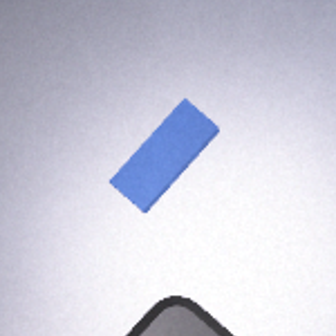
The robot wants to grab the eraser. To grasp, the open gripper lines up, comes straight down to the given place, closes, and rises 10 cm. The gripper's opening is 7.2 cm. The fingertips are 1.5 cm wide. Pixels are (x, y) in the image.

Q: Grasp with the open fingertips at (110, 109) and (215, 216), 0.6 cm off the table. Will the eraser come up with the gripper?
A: Yes
